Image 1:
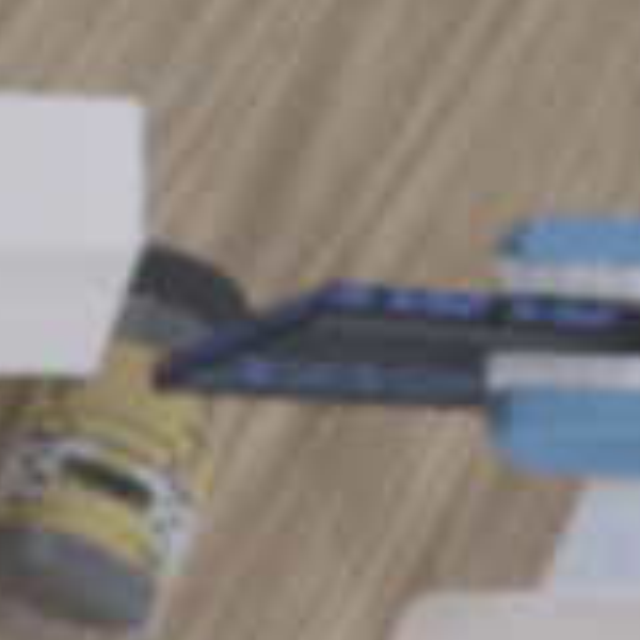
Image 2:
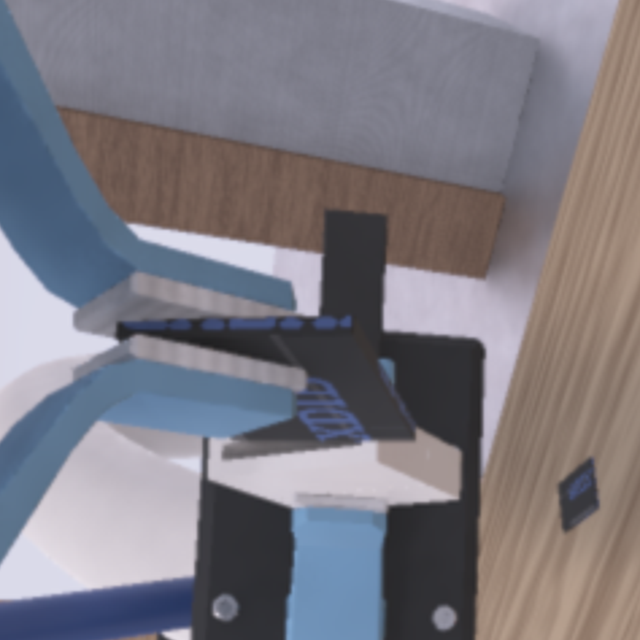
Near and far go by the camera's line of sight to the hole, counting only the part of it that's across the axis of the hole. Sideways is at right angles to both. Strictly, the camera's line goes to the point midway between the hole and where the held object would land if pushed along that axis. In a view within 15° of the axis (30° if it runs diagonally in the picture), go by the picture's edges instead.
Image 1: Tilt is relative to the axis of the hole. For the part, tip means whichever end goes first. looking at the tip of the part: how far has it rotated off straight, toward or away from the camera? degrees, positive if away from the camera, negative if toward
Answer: -19°
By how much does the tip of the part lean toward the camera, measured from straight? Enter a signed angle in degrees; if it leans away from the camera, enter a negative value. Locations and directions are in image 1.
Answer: 19°
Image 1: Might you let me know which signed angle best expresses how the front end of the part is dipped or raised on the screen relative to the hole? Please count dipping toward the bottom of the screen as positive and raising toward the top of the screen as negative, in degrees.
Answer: -2°
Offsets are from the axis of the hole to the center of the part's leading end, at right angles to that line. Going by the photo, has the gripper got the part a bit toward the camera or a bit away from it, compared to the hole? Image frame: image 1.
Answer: A bit away from the camera, 11.2 mm.
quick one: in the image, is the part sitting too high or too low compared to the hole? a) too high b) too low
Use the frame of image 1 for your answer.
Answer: b
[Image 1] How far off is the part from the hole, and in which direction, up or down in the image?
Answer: 4.8 mm down
